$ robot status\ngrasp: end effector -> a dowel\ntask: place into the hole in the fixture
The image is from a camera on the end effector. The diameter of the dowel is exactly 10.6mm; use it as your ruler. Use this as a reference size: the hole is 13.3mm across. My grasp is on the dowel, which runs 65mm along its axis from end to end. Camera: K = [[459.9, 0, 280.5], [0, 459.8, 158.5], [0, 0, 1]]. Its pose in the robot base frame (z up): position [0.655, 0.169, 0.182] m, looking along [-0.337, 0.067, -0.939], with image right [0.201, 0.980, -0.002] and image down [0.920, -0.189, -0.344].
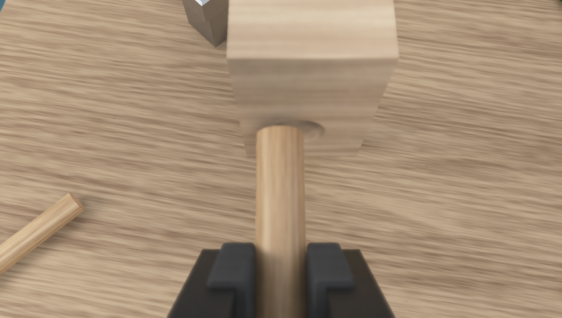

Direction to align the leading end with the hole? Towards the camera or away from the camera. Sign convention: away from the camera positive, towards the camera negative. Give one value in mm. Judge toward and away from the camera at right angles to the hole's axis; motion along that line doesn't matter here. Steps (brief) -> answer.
Leading end at (280, 135), hole at (297, 131)
Gap along the axis ≈ 2.3 mm
Pushed straight in, it lands at (280, 125)
Its miss has a component of 6.3 px towards the camera
Scale that way ≈ 1.75 px/mm
Offset = 6.3 / 1.75 = 3.6 mm
Answer: 3.6
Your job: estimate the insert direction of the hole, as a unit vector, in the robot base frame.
[-0.98, 0.20, 0.00]
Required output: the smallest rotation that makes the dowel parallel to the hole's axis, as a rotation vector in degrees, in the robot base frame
[0, -1, 0]
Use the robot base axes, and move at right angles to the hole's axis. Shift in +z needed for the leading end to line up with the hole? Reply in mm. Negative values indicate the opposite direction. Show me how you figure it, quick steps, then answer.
Move right ≈ 3.9 mm, along [0.20, 0.98, 0.02]
Move away from the camera ≈ 3.6 mm, along [0.00, 0.02, -1.00]
z: 3.9 × 0.02 + 3.6 × -1.0 = -3.5 mm
Answer: -3.5
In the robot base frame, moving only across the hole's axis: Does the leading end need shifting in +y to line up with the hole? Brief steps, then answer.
Move right ≈ 3.9 mm, along [0.20, 0.98, 0.02]
Move away from the camera ≈ 3.6 mm, along [0.00, 0.02, -1.00]
y: 3.9 × 0.98 + 3.6 × 0.02 = 3.9 mm
Answer: Yes
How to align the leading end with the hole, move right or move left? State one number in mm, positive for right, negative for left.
3.9
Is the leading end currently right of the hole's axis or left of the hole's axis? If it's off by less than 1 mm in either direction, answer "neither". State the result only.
Left
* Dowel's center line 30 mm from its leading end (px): (280, 271)
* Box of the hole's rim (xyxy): [268, 120, 325, 142]
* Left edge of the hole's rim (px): (268, 132)
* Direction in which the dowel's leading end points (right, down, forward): [0.00, -0.94, 0.33]
